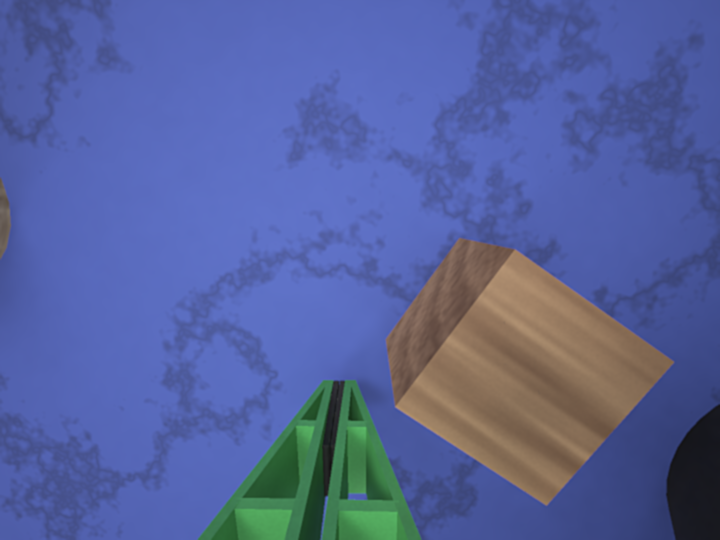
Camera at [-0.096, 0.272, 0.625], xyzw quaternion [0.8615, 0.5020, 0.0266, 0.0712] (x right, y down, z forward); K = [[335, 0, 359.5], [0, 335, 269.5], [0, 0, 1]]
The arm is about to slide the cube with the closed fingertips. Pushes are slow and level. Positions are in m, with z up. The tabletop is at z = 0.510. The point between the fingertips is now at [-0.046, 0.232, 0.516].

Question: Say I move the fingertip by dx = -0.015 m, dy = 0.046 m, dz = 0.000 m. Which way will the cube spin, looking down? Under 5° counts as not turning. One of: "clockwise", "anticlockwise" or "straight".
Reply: clockwise

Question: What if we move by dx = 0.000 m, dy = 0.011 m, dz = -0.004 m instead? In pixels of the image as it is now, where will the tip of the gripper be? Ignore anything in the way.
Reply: [367, 380]

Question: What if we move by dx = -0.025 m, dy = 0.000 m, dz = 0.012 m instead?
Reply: [294, 353]
